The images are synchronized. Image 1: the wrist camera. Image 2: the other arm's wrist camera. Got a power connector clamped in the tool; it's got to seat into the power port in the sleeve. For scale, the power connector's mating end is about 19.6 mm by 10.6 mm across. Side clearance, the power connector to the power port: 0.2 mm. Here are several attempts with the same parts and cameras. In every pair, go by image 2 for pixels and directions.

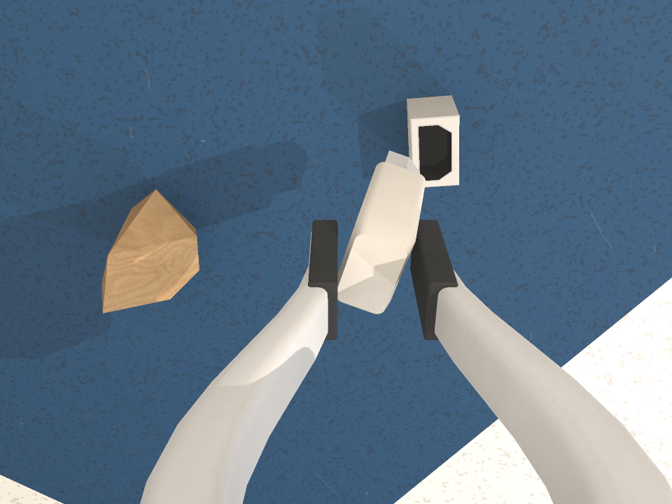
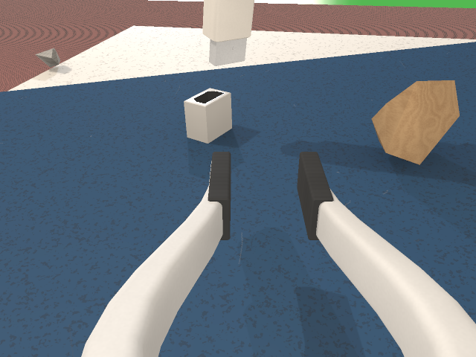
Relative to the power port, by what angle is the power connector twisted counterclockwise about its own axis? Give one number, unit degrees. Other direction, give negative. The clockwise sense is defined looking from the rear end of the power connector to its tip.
-22

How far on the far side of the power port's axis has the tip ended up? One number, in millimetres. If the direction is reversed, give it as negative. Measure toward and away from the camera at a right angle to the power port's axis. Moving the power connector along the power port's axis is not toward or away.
-9.2

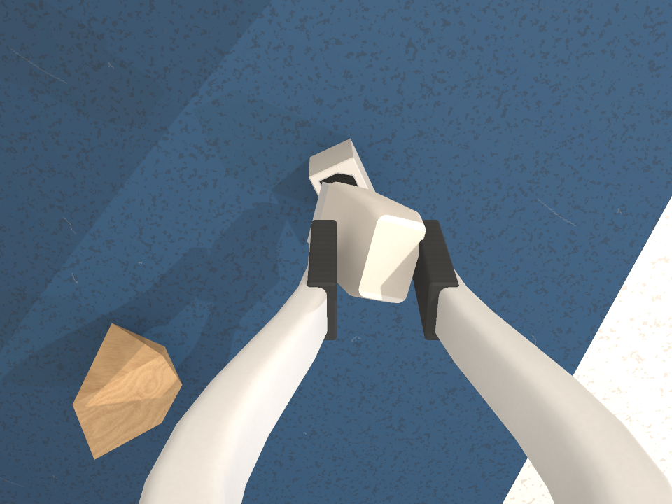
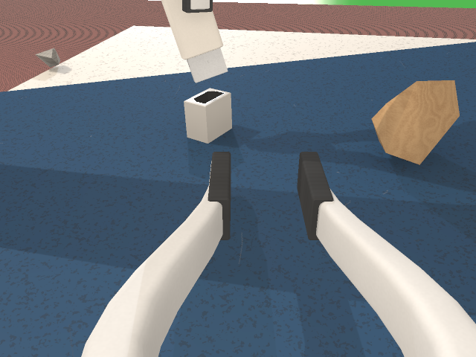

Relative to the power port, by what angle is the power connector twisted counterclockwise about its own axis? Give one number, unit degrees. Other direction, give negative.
-42

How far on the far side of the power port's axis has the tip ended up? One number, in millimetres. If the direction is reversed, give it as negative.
-5.2

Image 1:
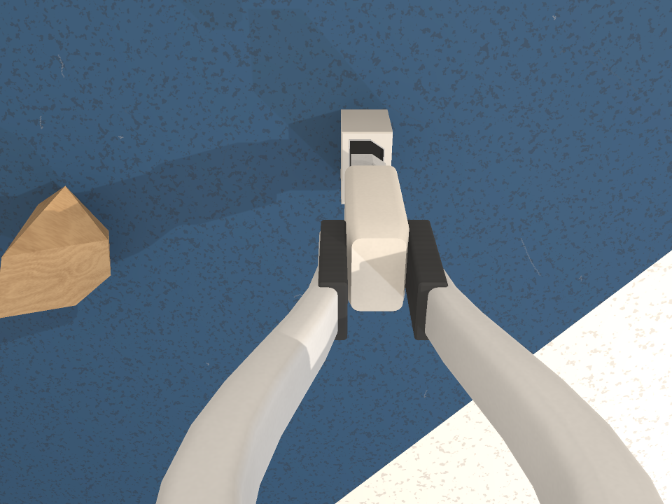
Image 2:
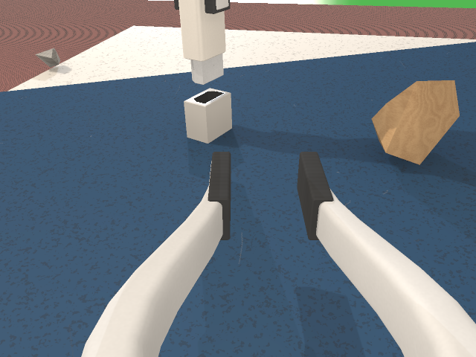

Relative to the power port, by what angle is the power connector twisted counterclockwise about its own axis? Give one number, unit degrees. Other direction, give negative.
0

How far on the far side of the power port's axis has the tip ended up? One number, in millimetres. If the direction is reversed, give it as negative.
0.0

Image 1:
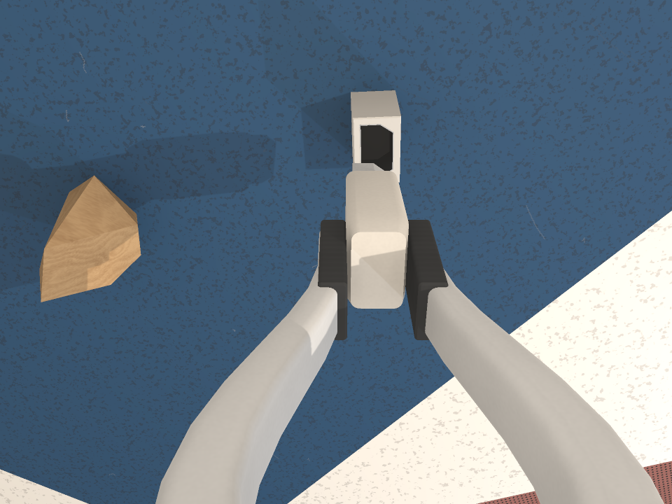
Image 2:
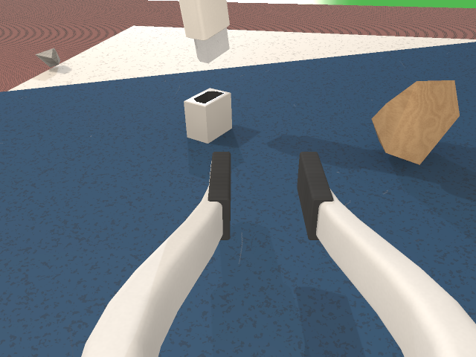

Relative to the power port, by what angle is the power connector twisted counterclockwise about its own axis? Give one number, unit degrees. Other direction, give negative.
-2

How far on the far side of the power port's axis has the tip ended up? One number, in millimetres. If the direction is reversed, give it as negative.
-1.4

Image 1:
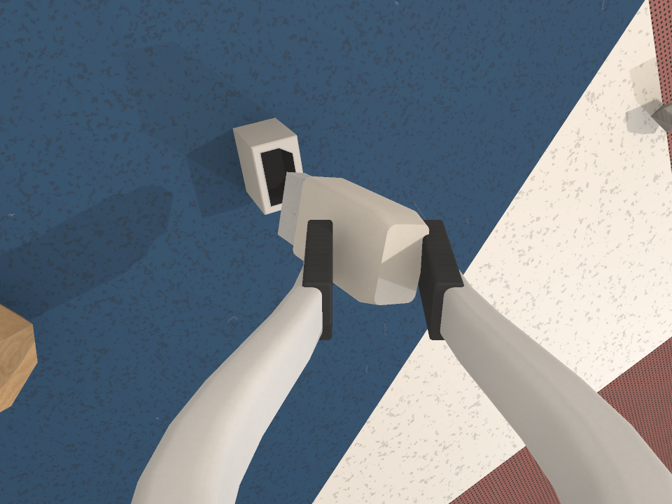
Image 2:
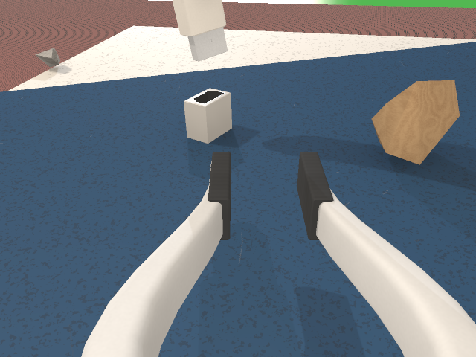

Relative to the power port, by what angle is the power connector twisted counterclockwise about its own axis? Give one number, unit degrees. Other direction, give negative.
-21

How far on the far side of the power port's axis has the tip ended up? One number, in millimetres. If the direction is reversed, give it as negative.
-2.6

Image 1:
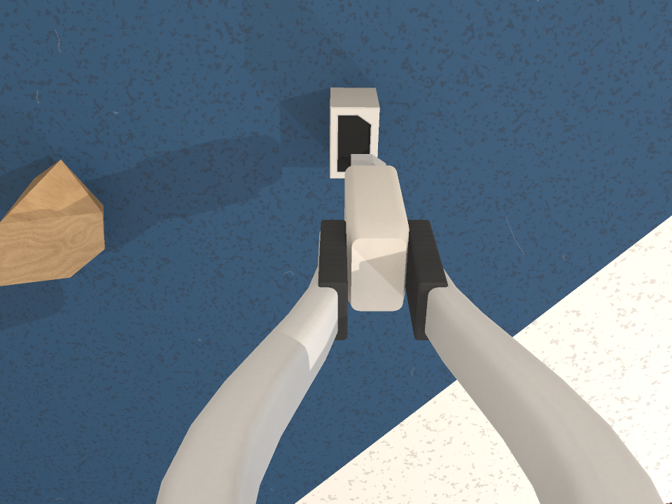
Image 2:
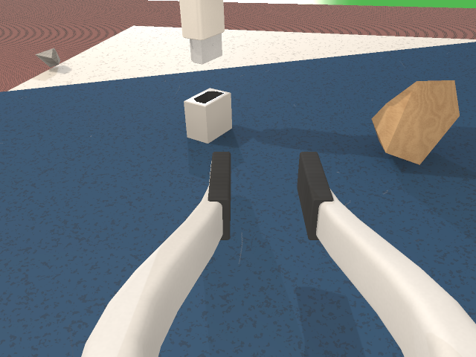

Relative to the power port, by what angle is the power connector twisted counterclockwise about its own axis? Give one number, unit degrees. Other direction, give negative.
1

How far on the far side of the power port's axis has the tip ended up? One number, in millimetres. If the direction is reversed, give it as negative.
6.4
